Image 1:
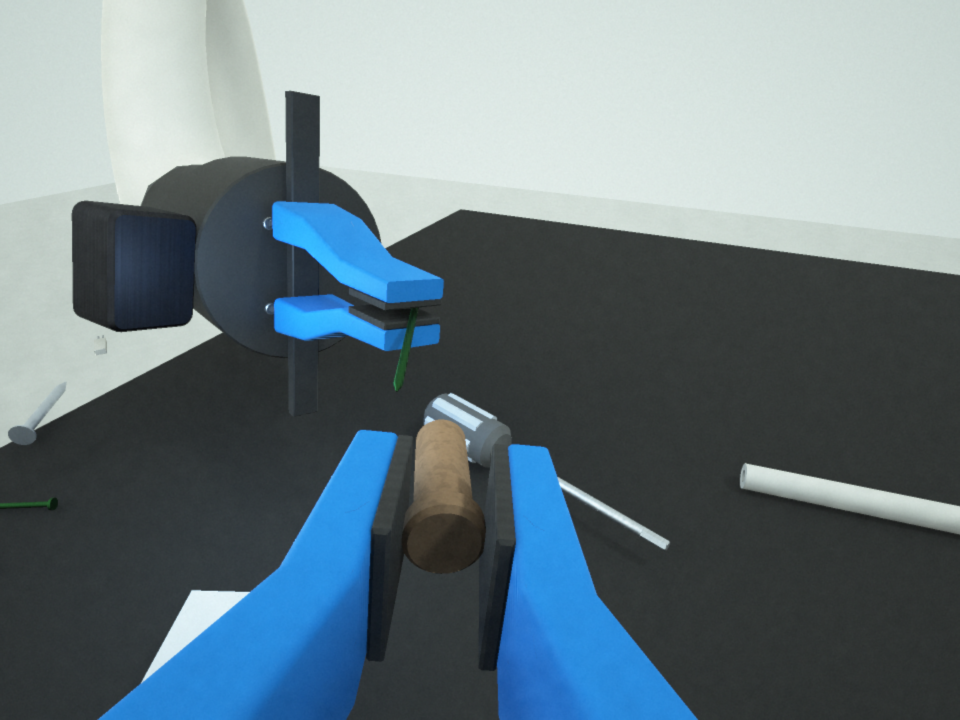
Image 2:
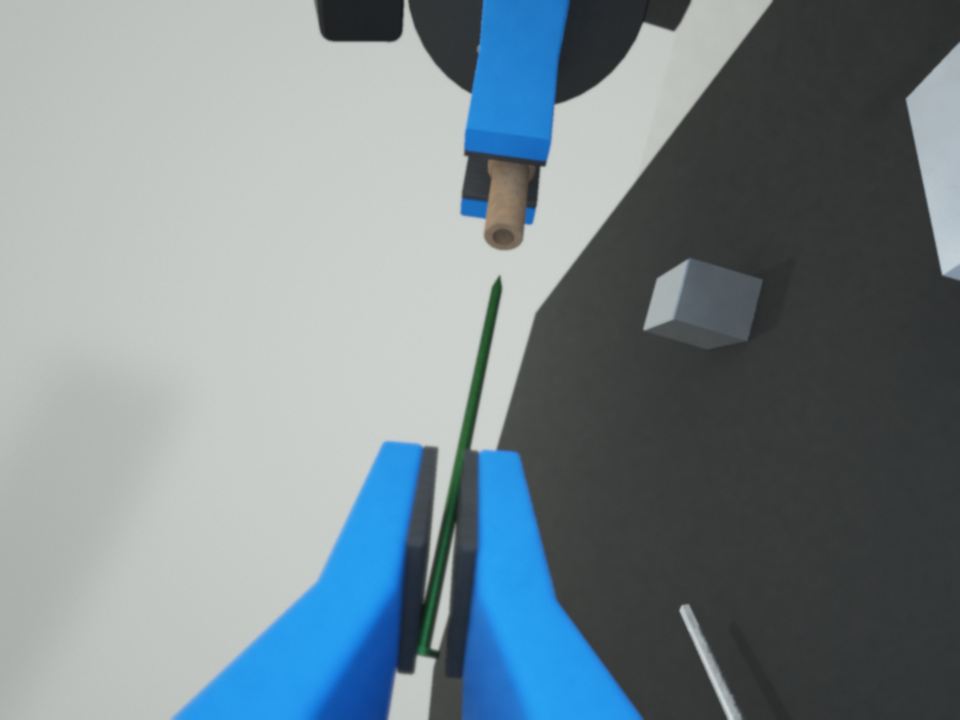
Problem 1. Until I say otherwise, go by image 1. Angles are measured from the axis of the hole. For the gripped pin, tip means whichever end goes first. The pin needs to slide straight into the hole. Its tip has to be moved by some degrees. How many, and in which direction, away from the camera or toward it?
4 degrees, toward the camera.
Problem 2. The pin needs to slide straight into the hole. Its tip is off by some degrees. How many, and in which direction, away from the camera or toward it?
4 degrees, away from the camera.
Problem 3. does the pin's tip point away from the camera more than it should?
yes
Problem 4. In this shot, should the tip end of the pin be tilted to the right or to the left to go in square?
It should be tilted to the right.
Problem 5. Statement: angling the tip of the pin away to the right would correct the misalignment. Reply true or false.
true
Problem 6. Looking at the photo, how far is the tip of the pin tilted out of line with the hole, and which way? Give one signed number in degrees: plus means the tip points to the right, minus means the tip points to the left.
-3°
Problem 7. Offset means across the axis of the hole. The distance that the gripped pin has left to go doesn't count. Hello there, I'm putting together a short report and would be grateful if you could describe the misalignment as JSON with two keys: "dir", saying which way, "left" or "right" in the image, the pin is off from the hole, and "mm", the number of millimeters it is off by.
{"dir": "left", "mm": 9.8}
